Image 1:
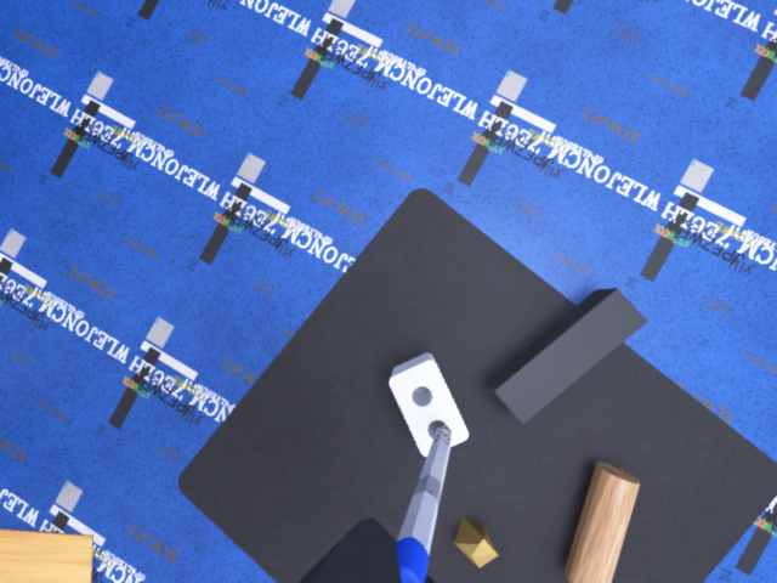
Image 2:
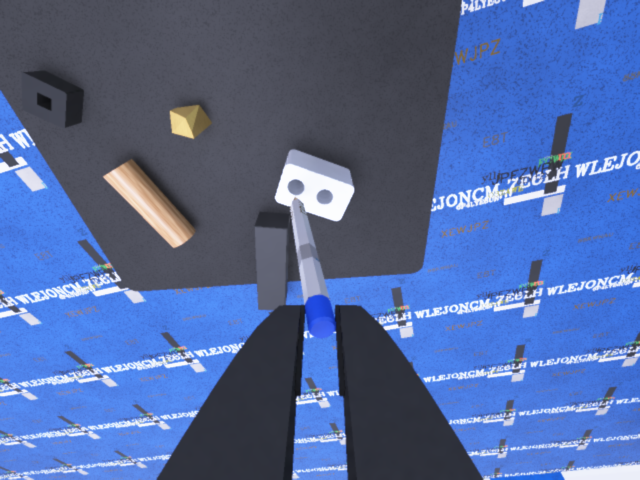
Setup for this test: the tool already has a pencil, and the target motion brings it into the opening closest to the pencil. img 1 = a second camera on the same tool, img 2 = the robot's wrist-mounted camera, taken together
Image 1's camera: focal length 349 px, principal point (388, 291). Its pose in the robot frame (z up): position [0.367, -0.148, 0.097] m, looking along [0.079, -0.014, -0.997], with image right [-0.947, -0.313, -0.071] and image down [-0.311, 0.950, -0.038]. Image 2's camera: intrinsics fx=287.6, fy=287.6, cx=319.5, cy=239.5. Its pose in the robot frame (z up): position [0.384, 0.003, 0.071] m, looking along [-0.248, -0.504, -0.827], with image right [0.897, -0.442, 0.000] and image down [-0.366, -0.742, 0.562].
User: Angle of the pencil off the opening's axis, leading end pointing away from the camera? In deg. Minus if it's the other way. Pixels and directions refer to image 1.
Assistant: 4.0
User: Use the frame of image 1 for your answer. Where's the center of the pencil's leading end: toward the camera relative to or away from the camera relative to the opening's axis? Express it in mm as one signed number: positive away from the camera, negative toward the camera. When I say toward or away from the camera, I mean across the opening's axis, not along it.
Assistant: -3.2
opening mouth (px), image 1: (438, 430)
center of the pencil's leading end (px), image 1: (446, 424)
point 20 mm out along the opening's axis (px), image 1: (440, 442)
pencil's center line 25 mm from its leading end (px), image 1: (443, 437)
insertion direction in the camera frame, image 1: [0.07, 0.04, 1.00]
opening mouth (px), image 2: (295, 187)
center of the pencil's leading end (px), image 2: (295, 196)
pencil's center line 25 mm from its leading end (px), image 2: (297, 208)
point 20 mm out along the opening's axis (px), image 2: (294, 198)
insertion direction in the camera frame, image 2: [0.00, -0.56, 0.83]
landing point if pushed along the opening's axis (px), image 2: (295, 196)
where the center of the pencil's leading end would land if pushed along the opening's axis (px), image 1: (446, 423)
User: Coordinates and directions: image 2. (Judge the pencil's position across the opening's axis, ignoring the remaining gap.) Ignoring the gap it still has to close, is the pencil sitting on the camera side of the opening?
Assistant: No
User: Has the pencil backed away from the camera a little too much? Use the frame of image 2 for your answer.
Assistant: Yes
